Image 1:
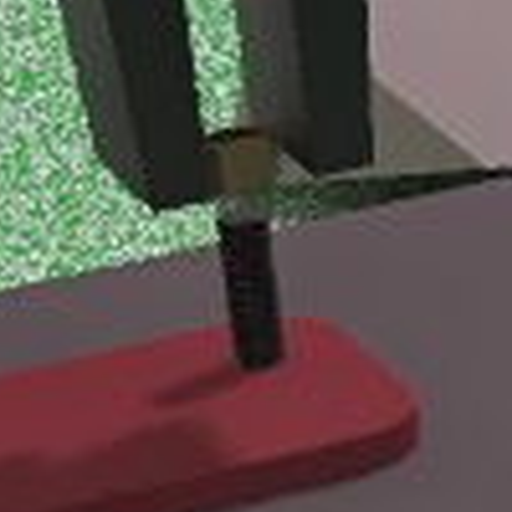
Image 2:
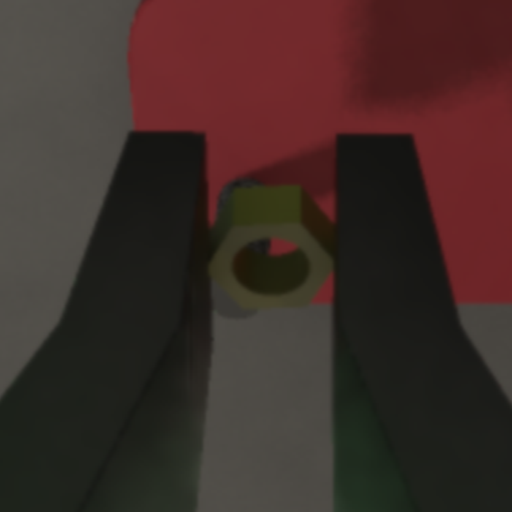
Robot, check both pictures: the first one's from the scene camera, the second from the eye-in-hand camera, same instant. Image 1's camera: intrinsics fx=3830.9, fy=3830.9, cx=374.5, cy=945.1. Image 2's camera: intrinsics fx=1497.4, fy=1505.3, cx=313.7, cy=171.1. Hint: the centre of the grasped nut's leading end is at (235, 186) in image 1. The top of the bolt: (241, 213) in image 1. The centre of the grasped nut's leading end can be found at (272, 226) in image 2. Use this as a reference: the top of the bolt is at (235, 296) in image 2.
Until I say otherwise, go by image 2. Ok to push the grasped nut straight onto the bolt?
No. Tilt the grasped nut's back end 2° left and 7° closer to the camera, pivoting on its leading end. Move the grasped nut 3 mm left and 14 mm farther from the camera. Then guide it straight on.
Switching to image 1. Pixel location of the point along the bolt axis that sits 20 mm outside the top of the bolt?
(218, 26)
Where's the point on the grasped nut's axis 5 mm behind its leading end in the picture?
(226, 137)
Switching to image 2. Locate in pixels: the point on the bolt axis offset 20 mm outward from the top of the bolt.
(219, 441)
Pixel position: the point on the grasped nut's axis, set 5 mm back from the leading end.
(270, 266)
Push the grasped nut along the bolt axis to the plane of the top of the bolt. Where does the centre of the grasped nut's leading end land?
(275, 179)
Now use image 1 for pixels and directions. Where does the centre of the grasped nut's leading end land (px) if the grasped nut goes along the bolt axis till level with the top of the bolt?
(244, 255)
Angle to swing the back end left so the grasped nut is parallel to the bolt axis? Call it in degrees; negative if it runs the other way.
-3
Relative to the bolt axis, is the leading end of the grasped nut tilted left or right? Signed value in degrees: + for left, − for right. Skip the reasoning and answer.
-3
